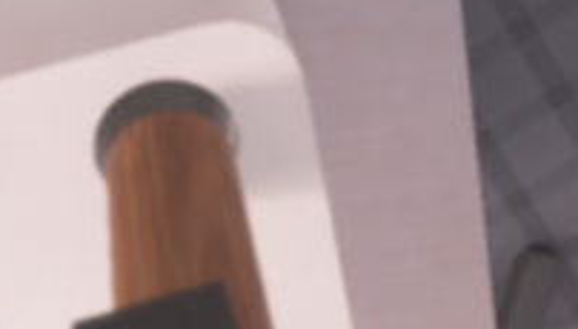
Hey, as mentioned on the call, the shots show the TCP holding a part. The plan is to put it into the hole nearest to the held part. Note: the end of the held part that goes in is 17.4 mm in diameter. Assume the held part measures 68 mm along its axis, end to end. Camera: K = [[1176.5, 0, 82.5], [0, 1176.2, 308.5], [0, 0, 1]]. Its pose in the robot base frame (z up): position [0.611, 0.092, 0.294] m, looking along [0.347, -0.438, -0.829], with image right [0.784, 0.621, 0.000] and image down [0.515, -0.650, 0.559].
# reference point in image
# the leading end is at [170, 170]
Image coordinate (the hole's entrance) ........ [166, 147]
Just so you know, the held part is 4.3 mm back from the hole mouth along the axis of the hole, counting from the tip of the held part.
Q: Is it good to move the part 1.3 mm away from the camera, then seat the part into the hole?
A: Not yet. That move goes the wrong way. Tilt the part's tail end 2° toward the camera, pivoting on its leading end. Move the part 1.3 mm toward the camera. Then push it straight in.

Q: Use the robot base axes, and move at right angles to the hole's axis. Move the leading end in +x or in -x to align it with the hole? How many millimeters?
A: -x, 1.1 mm

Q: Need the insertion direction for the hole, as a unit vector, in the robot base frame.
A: [0.00, 0.00, -1.00]

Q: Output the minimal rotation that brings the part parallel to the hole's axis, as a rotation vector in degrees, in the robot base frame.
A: [-1, -2, 0]

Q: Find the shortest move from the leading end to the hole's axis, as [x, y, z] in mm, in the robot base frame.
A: [-1.1, 0.7, 0.0]

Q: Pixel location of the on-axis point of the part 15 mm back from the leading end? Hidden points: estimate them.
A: [178, 230]

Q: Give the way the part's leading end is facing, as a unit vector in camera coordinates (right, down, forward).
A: [-0.01, -0.59, 0.81]

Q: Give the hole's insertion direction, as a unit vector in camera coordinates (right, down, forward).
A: [0.00, -0.56, 0.83]

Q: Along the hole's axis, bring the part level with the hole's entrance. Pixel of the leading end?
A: [168, 155]

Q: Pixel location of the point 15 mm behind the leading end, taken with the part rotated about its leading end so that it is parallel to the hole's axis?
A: [178, 226]
